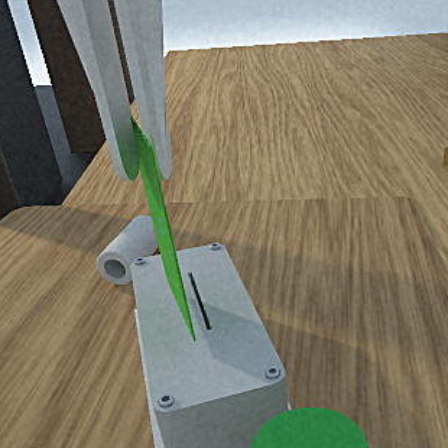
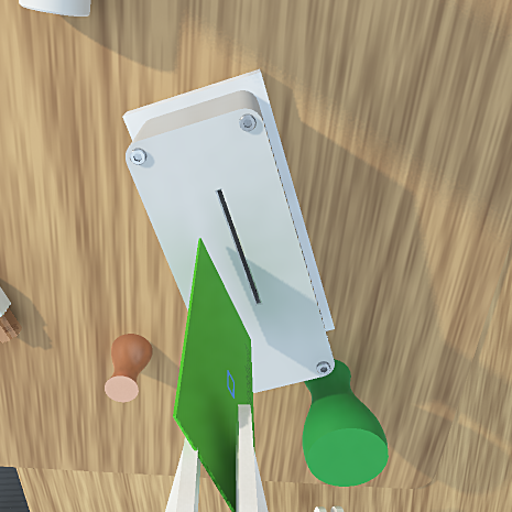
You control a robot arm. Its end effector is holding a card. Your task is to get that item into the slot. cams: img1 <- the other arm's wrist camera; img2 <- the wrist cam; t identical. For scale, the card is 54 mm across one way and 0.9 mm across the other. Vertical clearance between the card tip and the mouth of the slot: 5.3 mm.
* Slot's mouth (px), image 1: (198, 298)
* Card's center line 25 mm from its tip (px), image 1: (169, 263)
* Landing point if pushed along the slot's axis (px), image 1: (182, 318)
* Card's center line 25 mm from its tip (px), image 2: (224, 331)
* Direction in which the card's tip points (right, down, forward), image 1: [0.06, 0.81, 0.58]
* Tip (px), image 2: (226, 291)

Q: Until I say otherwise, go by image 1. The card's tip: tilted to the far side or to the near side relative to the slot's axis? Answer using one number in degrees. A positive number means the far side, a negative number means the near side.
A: 1
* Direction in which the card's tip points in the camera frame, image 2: [0.02, -0.41, 0.91]
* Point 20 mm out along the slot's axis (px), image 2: (240, 276)
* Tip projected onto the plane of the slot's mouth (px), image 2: (226, 284)
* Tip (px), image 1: (180, 308)
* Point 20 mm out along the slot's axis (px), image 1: (192, 263)

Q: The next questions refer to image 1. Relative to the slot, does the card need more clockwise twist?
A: Yes.

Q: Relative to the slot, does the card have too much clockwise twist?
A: No.

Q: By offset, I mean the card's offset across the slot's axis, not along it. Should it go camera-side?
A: No.

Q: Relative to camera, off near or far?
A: Near

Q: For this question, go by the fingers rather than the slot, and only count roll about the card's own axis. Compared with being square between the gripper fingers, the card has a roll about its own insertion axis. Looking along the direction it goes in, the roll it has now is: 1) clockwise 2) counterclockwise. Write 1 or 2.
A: 2

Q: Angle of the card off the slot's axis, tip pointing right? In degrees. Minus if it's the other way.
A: 1
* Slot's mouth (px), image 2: (239, 250)

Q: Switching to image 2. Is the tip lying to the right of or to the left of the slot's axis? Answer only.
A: Left

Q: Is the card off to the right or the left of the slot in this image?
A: The left

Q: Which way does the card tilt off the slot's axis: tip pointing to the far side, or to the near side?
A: Near side

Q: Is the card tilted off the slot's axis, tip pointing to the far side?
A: No
